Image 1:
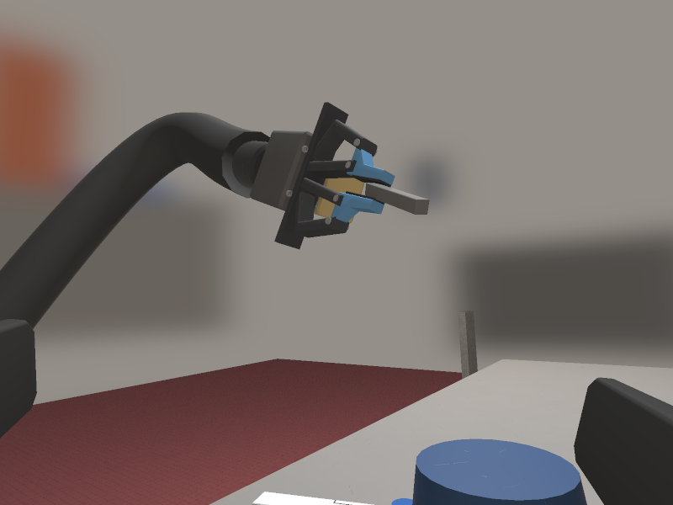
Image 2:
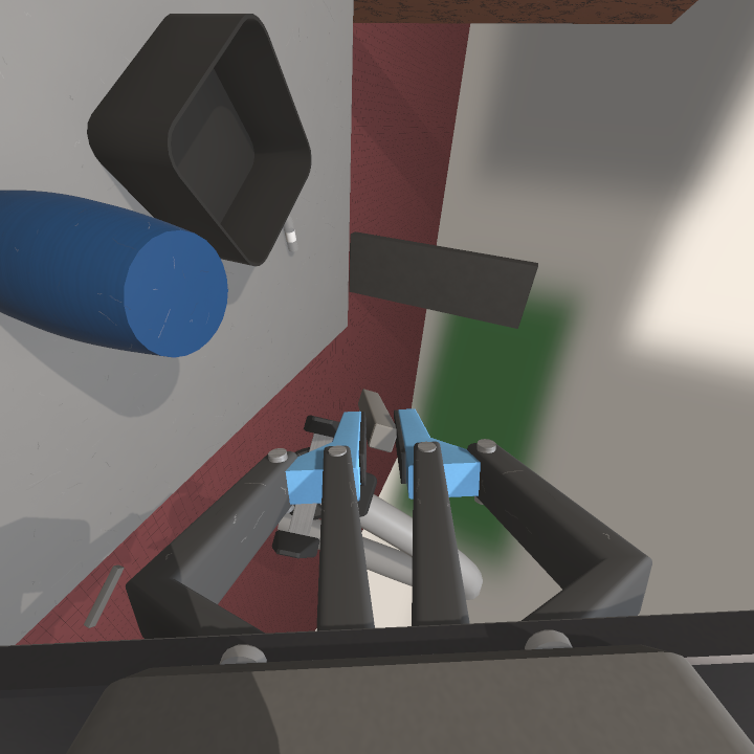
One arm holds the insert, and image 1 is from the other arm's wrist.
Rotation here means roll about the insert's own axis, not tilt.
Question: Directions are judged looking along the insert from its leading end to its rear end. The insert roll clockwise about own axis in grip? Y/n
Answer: no
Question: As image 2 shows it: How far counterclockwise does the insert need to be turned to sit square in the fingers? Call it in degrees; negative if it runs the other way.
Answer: +20.1
